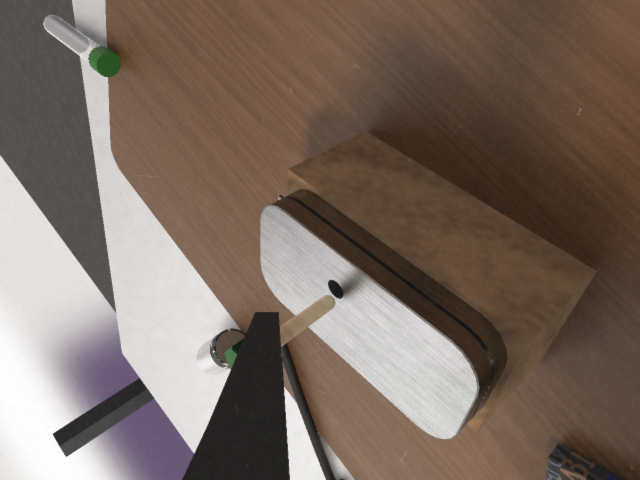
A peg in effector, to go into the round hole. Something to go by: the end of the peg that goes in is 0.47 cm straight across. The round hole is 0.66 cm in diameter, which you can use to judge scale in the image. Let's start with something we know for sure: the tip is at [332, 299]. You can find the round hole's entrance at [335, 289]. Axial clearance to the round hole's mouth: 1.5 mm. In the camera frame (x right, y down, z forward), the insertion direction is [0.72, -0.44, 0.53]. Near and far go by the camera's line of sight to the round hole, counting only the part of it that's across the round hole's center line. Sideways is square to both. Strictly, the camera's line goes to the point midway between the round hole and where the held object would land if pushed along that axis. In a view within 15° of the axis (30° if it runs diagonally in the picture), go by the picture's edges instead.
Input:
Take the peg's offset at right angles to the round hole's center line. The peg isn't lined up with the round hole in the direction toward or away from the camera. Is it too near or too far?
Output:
Too far

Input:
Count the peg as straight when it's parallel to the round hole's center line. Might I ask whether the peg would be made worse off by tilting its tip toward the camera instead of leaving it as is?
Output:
No

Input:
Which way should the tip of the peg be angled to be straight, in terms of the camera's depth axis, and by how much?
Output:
Toward the camera, 4.8°

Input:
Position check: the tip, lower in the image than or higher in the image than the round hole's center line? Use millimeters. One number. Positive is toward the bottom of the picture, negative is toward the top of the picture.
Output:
2

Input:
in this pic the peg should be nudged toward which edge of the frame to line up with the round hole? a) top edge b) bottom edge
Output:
a
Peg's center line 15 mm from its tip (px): [297, 324]
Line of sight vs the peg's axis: 55.1°
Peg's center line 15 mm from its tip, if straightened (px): [295, 324]
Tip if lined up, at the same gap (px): [332, 291]
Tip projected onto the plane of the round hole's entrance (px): [336, 296]
